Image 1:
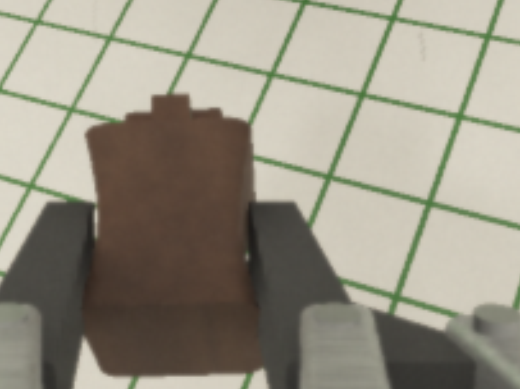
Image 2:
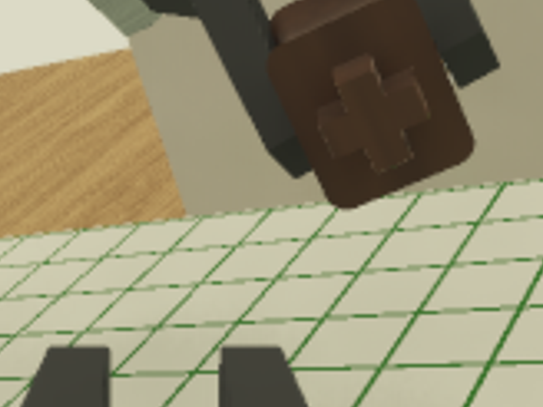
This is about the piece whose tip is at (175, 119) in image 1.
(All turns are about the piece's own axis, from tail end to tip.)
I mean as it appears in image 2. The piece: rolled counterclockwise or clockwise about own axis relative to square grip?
clockwise
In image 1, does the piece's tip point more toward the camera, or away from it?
away
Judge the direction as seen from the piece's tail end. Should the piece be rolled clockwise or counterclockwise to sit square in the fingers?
clockwise
